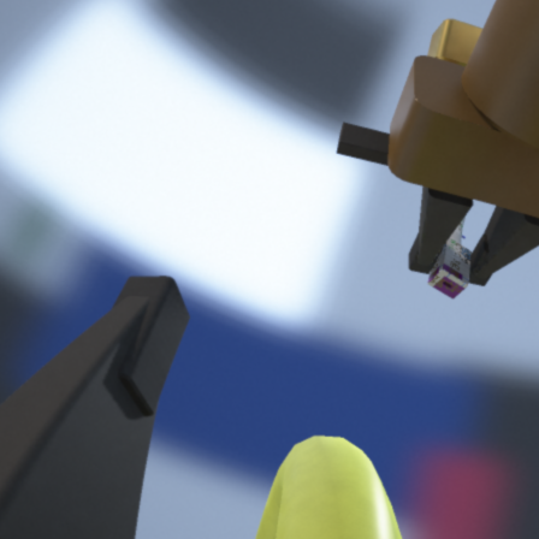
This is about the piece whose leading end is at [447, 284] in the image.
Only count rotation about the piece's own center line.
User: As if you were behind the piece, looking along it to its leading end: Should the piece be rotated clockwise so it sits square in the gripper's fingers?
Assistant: Yes
